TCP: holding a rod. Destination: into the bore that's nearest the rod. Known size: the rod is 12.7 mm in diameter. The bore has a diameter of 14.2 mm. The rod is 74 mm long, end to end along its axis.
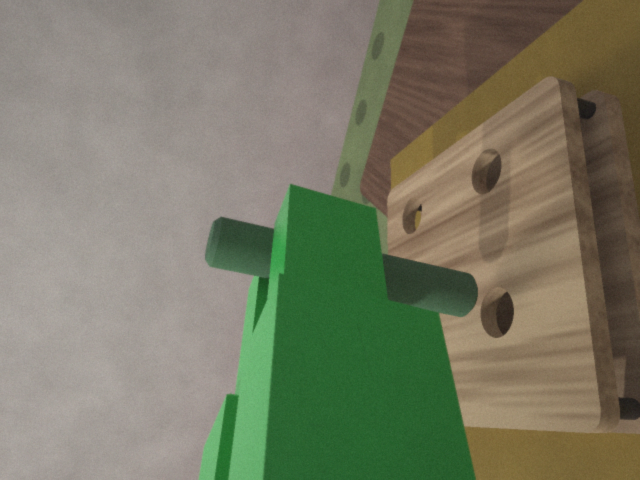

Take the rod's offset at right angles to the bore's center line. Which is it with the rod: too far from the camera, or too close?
Too far from the camera, 3.3 mm.

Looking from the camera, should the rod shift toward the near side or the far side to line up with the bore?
Near side

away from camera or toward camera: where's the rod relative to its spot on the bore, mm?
away from camera, 3.3 mm

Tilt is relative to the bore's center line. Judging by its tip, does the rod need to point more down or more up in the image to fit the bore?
up

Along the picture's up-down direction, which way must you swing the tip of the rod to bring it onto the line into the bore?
Upward

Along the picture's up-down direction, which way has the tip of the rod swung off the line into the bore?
Downward

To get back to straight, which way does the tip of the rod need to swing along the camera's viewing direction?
Away from the camera

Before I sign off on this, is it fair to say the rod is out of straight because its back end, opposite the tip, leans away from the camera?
Yes

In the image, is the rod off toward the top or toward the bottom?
Top

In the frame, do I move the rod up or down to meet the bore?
down
